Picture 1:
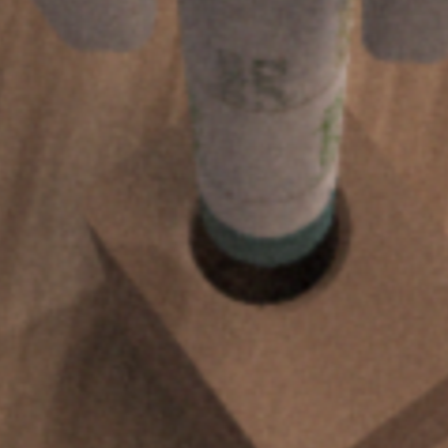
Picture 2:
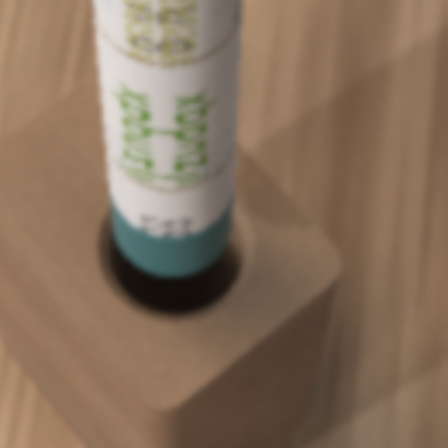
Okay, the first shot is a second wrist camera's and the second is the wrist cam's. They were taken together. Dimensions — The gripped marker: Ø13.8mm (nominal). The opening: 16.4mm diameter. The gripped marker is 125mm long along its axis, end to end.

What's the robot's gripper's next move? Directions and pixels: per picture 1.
It's lined up and straight, so push it straight in.
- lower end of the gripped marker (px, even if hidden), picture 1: (266, 203)
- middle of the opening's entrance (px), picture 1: (263, 228)
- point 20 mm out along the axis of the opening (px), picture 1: (261, 176)
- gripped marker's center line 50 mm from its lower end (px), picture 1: (265, 40)
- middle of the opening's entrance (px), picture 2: (176, 246)
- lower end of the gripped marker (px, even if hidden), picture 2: (172, 223)
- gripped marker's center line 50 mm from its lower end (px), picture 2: (168, 11)
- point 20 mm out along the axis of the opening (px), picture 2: (176, 177)
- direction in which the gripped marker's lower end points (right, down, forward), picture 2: [0.02, 0.48, 0.88]
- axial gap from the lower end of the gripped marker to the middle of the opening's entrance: 8 mm
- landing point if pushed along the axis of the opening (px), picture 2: (172, 250)
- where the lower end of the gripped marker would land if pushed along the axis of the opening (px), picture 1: (267, 224)
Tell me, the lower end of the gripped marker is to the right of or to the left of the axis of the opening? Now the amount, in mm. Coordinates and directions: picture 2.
0 mm
